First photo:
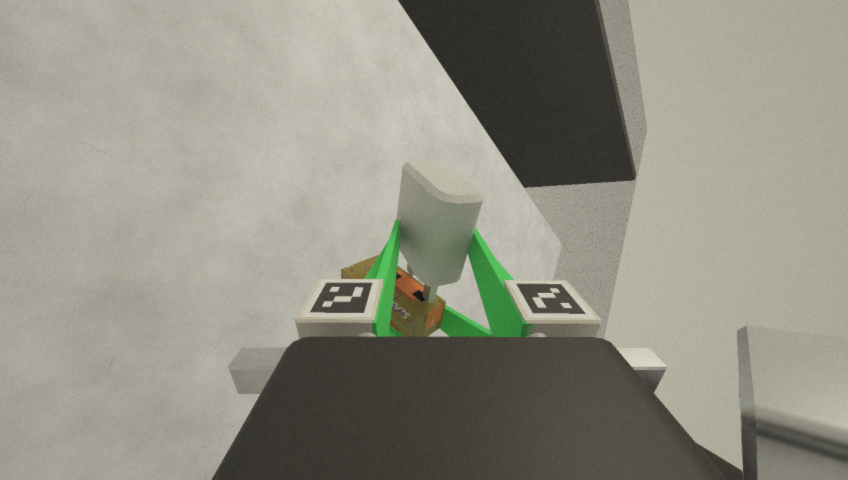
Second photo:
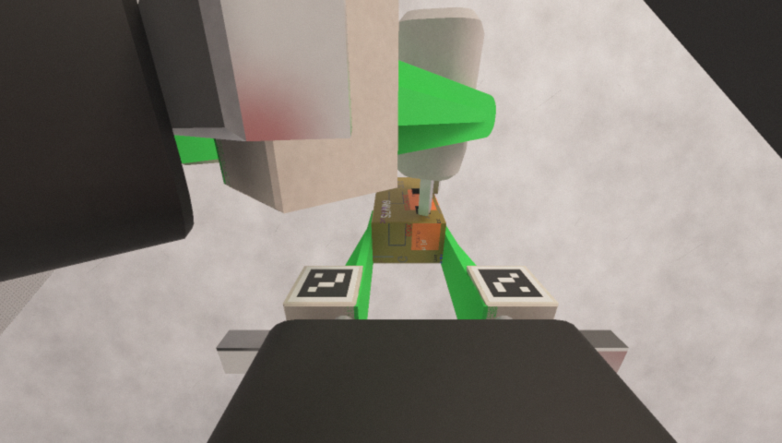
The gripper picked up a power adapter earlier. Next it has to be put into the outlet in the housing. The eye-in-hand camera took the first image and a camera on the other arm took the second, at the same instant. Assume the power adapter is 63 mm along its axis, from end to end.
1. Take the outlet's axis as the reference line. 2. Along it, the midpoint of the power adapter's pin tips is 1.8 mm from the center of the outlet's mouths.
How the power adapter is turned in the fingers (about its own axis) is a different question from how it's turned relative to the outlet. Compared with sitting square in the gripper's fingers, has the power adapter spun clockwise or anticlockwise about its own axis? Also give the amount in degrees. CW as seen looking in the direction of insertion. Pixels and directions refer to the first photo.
anticlockwise, 24.5°
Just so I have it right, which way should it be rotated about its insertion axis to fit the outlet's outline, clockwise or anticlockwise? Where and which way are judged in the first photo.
Anticlockwise
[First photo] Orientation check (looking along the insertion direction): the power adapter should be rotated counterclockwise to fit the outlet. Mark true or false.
True
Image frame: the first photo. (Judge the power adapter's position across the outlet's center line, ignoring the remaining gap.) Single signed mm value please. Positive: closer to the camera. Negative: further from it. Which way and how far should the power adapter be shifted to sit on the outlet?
-1.3
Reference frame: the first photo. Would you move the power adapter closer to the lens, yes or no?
No
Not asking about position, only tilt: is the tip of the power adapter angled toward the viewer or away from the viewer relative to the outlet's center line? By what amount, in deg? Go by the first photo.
away, 2.1°
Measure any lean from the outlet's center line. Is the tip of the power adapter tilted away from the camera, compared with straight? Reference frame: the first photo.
Yes
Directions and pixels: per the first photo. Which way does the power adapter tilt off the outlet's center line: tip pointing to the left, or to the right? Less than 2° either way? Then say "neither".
left
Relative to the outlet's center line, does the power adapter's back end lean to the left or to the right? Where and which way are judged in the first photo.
right
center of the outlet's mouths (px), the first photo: (406, 284)
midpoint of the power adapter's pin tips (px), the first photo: (419, 285)
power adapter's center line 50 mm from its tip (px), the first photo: (435, 202)
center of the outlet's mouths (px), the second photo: (419, 199)
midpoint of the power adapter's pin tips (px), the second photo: (430, 201)
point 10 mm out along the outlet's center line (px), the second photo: (421, 178)
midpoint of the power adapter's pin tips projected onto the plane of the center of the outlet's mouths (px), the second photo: (429, 204)
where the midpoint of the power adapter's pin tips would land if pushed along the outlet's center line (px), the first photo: (419, 287)
